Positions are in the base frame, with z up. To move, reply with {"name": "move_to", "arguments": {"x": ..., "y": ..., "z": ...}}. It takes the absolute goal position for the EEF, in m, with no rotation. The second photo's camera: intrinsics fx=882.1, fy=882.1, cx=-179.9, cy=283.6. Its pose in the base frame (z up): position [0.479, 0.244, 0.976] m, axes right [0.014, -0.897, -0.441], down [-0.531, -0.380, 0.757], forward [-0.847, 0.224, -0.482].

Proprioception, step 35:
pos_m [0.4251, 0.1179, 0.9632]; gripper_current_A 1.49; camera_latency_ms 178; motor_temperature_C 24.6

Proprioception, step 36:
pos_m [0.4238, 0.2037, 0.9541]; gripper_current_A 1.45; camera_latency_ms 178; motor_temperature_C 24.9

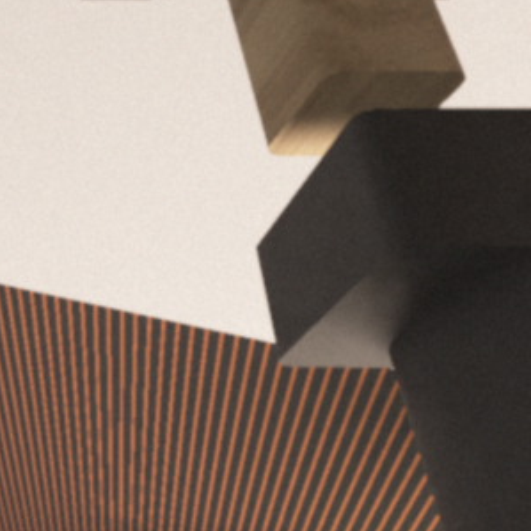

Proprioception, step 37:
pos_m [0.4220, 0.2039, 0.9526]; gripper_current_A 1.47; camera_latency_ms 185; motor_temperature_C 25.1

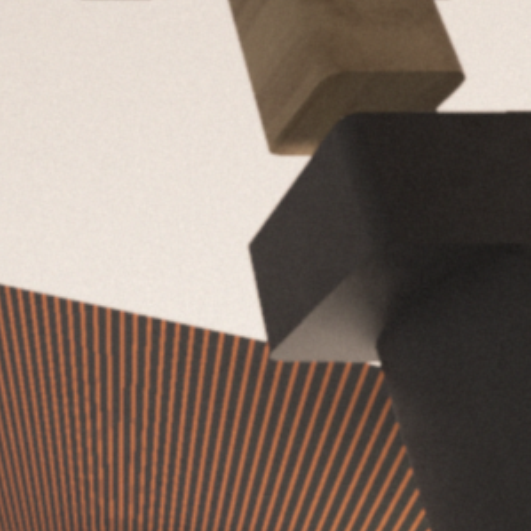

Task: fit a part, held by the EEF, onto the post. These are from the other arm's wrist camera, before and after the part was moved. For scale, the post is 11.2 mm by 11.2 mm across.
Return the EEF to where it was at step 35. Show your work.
Now at [0.4220, 0.2039, 0.9526]
Move by [0.0031, -0.0860, 0.0106]
x: 0.4220 + 0.0031 = 0.4251
y: 0.2039 - 0.0860 = 0.1179
z: 0.9526 + 0.0106 = 0.9632
Answer: {"name": "move_to", "arguments": {"x": 0.4251, "y": 0.1179, "z": 0.9632}}
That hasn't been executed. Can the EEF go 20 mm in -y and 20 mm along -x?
{"name": "move_to", "arguments": {"x": 0.4020, "y": 0.1839, "z": 0.9526}}
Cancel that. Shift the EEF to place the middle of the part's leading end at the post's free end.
{"name": "move_to", "arguments": {"x": 0.4227, "y": 0.2091, "z": 0.9475}}
